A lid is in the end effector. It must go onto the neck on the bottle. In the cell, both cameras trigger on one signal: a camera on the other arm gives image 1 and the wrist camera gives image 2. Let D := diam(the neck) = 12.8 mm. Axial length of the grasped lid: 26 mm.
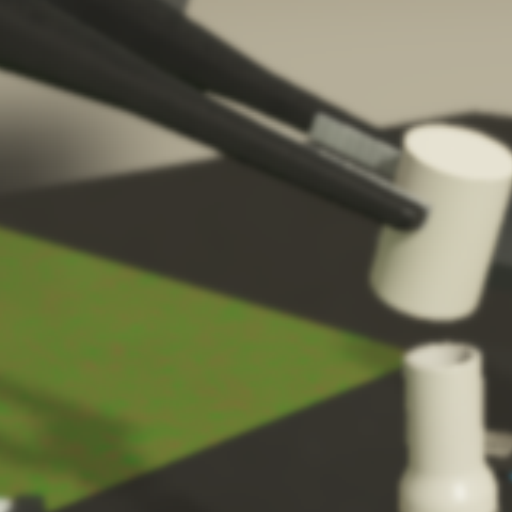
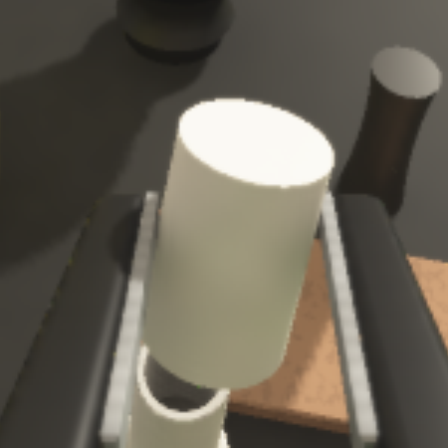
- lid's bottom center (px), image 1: (423, 289)
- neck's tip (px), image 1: (442, 356)
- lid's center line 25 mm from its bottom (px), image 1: (460, 157)
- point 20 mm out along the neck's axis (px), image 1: (438, 242)
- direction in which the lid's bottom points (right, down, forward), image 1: [-0.26, 0.86, 0.44]
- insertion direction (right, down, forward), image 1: [0.02, 0.97, 0.24]
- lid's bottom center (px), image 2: (212, 330)
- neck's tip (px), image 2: (184, 368)
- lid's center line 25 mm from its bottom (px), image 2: (254, 146)
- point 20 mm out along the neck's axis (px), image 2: (196, 279)
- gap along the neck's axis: 12.4 mm
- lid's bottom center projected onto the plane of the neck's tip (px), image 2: (203, 383)
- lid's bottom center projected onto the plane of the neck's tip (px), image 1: (426, 360)
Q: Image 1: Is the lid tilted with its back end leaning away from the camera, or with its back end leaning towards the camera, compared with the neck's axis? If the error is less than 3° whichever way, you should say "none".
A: towards
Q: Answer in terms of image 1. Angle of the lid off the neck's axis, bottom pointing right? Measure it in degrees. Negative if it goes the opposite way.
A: -15
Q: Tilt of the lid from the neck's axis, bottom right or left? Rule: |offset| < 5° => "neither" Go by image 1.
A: left
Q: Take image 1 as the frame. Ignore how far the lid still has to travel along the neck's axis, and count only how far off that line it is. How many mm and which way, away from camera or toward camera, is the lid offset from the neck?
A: 1.6 mm toward the camera.
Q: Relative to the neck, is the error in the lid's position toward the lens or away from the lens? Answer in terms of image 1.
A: Toward the lens
